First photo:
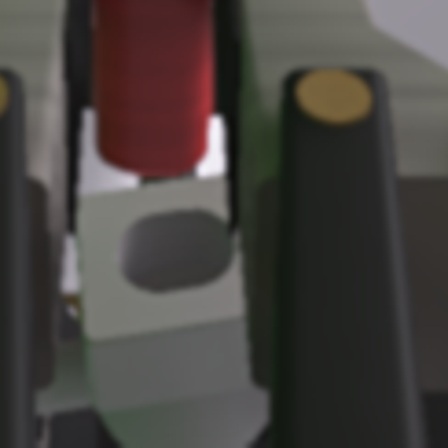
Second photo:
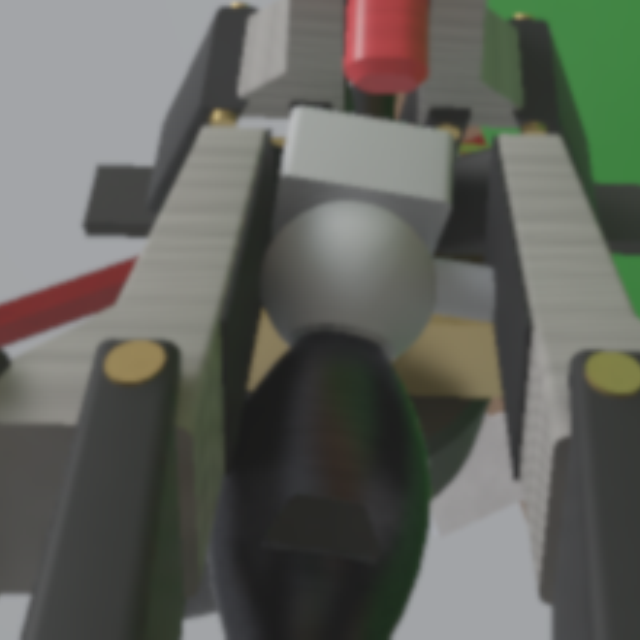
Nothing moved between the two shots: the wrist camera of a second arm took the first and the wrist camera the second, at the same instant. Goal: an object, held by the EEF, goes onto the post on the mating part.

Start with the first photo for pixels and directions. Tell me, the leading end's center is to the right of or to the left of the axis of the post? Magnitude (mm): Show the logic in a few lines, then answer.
Leading end at (176, 249), post at (151, 158)
Gap along the axis ≈ 10.5 mm
Pushed straight on, it lands at (176, 160)
Its miss has a component of 25.1 px to the right
Scale that way ≈ 10.1 px/mm
Offset = 25.1 / 10.1 = 2.5 mm
Answer: Right, 2.5 mm
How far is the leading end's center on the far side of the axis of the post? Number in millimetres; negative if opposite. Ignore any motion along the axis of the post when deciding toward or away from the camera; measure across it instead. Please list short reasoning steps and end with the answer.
Leading end at (176, 249), post at (151, 158)
Gap along the axis ≈ 10.5 mm
Pushed straight on, it lands at (176, 160)
Its miss has a component of 1.5 px nearer to the camera
Scale that way ≈ 7.06 px/mm
Offset = 1.5 / 7.06 = 0.2 mm
Answer: -0.2
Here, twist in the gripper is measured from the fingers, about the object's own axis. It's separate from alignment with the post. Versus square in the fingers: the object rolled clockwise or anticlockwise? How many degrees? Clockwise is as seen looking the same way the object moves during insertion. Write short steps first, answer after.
Across its leading end, its midline runs from (77, 265) to (274, 233)
Square in the fingers, that would run from (77, 252) to (275, 246)
So it's rolled about 8° clockwise
Answer: Clockwise, 8°
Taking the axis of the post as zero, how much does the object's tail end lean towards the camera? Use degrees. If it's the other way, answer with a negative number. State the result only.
-9
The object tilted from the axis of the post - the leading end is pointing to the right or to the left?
Left
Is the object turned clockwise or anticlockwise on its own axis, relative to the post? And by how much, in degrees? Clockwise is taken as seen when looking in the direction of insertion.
Clockwise, 8°
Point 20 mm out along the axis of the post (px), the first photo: (151, 324)
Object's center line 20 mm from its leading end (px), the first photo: (188, 381)
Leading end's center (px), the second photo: (365, 156)
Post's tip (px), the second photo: (386, 84)
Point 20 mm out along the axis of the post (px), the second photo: (382, 228)
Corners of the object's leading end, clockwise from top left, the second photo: (294, 103), (456, 131), (429, 205), (281, 180)
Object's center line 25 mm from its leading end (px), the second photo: (340, 349)
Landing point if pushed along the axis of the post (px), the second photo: (368, 84)
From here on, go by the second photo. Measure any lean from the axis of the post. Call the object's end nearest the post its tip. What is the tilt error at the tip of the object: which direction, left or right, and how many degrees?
Right, 4°
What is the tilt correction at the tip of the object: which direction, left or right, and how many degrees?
Left, 4°
